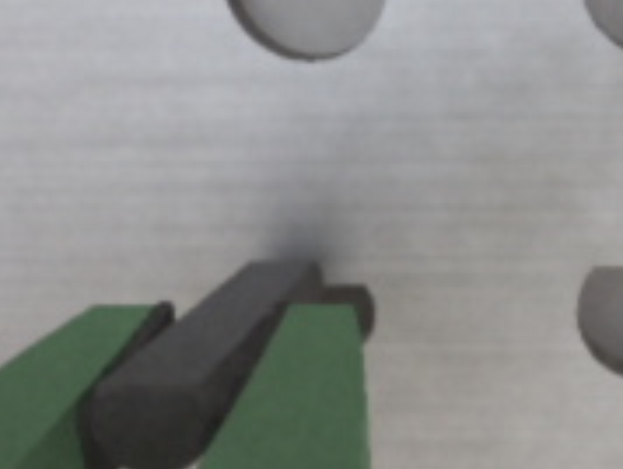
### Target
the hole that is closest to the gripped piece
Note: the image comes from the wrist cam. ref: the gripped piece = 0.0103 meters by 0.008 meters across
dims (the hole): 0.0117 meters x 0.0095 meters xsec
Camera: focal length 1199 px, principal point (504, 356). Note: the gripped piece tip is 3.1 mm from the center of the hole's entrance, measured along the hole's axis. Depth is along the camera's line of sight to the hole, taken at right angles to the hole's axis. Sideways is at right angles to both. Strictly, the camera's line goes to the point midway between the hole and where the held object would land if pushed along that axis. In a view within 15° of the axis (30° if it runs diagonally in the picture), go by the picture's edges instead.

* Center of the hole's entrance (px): (329, 312)
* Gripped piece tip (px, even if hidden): (284, 283)
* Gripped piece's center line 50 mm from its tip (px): (171, 398)
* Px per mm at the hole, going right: 7.7
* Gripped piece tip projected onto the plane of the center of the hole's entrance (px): (289, 275)
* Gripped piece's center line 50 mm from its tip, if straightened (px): (167, 468)
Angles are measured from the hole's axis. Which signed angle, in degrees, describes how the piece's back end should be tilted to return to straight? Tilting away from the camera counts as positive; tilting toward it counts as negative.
+7°
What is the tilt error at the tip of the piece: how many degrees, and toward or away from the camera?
7° away from the camera
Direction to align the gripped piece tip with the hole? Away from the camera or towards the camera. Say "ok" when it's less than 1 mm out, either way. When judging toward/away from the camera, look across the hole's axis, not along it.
Away
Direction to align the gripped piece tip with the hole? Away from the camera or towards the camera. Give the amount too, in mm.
Away, 1.9 mm
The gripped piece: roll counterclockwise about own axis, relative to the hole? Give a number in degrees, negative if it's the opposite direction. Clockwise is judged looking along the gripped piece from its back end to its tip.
0
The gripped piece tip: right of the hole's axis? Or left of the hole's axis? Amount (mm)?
Left, 6.8 mm
